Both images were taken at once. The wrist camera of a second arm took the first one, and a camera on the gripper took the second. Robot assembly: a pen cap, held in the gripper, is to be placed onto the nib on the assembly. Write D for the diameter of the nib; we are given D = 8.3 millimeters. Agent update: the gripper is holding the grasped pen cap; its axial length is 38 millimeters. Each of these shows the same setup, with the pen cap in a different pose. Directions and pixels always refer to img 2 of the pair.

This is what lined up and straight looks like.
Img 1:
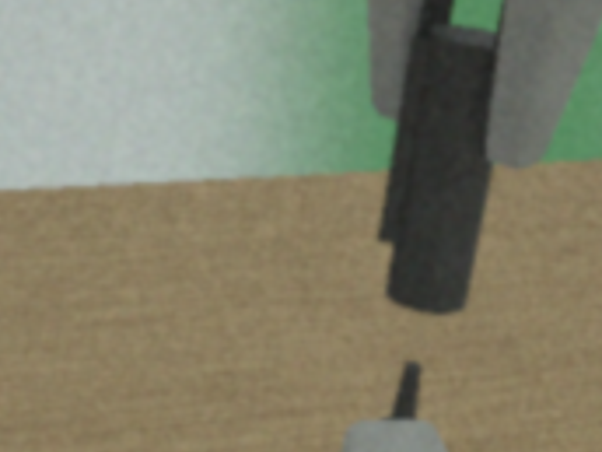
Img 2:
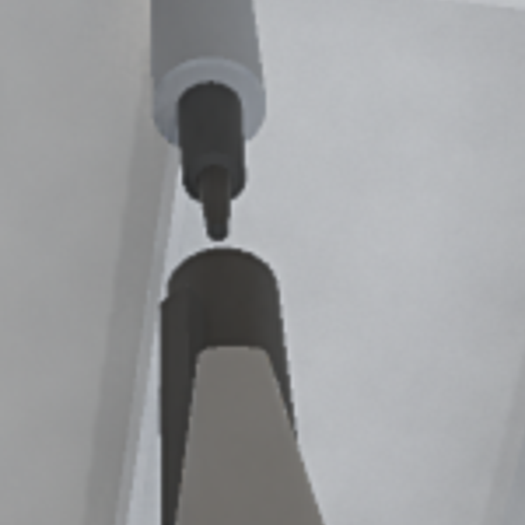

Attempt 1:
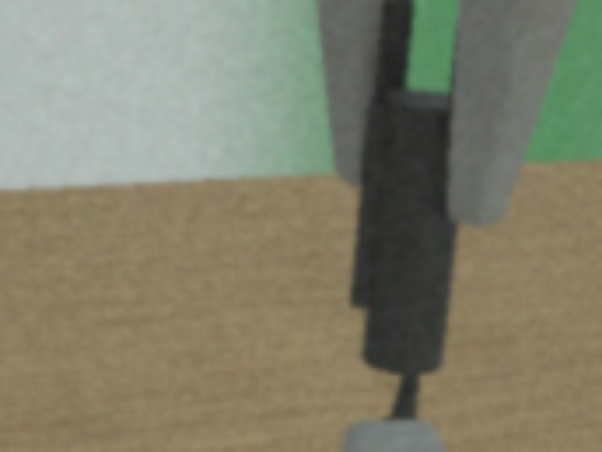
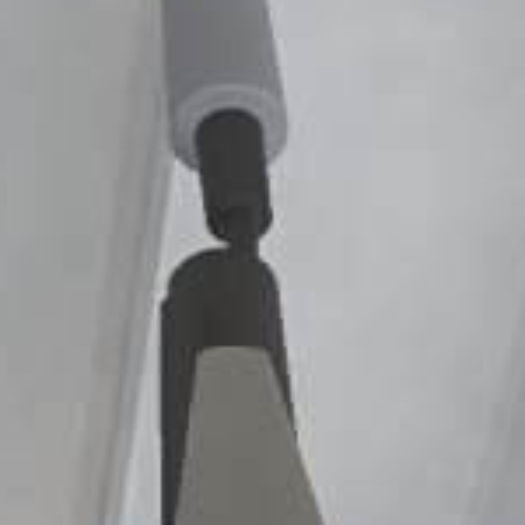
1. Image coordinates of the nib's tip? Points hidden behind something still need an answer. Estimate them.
[246, 283]

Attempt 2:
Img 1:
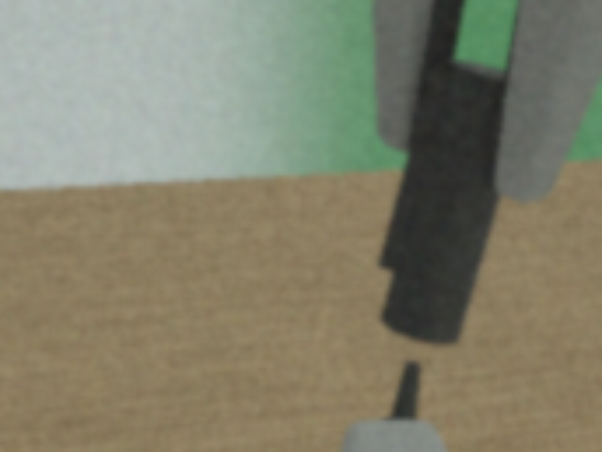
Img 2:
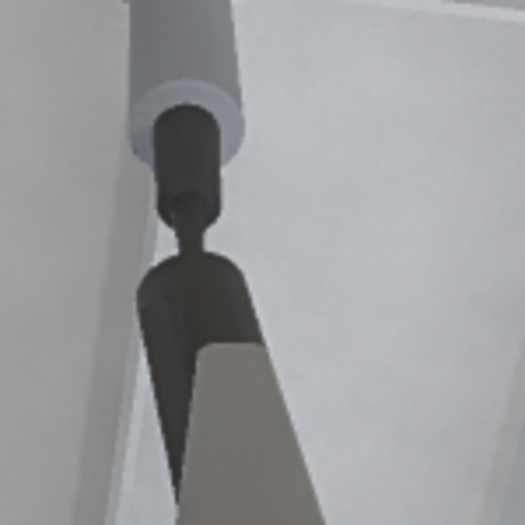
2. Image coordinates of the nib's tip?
[191, 262]

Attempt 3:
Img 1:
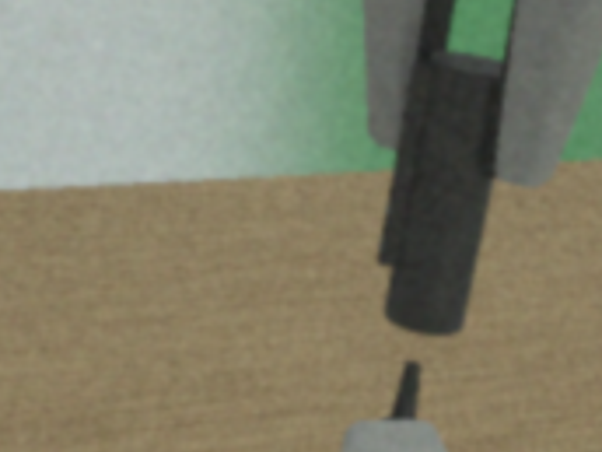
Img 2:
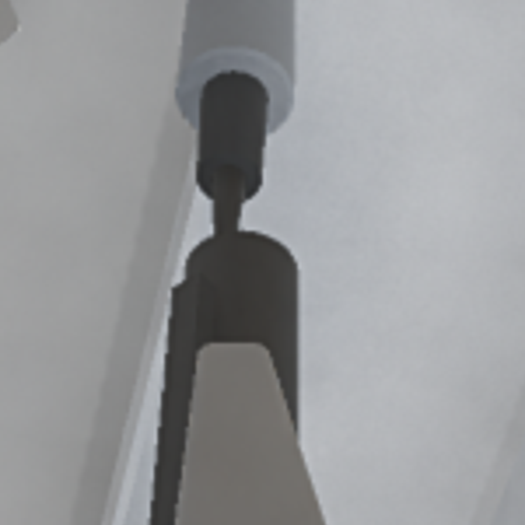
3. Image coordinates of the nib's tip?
[224, 239]
